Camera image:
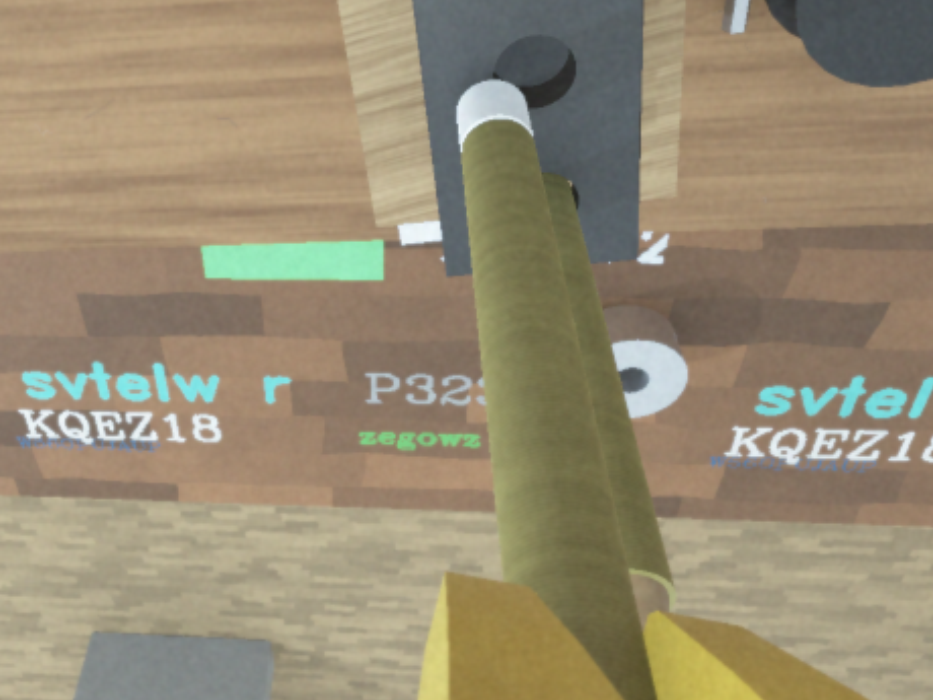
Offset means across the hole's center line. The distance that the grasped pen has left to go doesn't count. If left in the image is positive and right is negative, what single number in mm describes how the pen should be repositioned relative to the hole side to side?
-7.6 mm

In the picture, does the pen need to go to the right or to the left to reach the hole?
It needs to go to the right.

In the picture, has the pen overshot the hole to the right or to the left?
It has overshot to the left.

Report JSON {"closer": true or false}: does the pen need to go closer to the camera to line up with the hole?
{"closer": true}
